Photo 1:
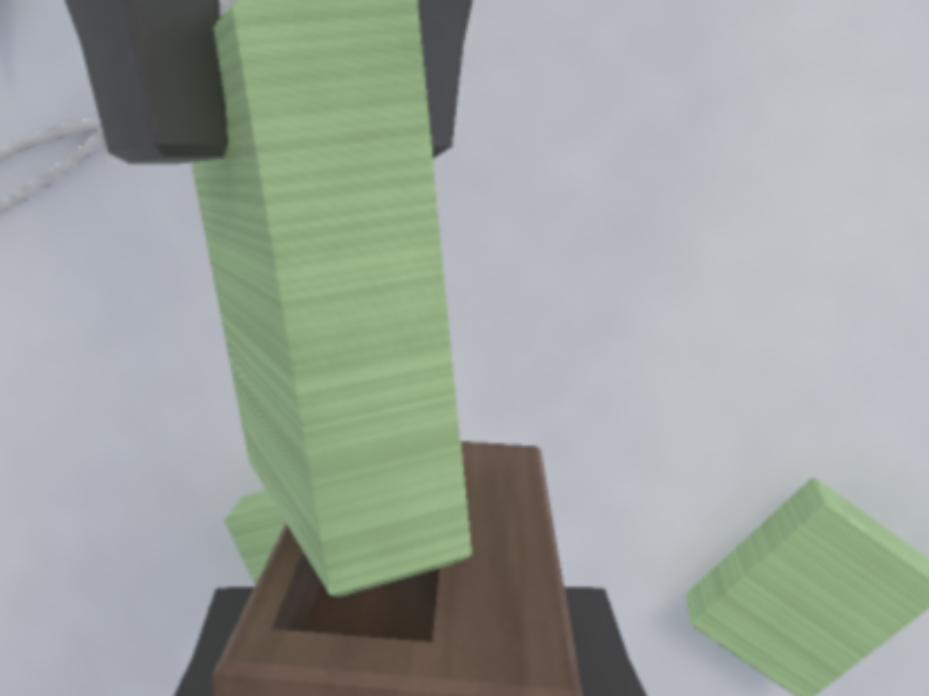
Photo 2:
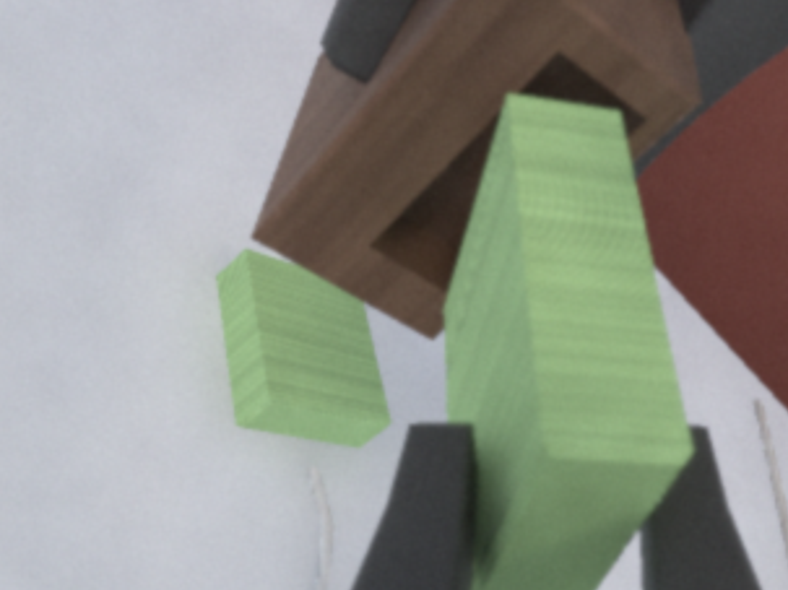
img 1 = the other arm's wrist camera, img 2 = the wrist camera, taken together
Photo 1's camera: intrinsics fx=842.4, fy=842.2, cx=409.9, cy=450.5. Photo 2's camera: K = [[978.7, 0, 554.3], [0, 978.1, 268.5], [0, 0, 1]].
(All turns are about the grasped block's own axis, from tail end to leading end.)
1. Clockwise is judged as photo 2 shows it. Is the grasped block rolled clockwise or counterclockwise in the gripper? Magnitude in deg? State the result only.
clockwise, 15°
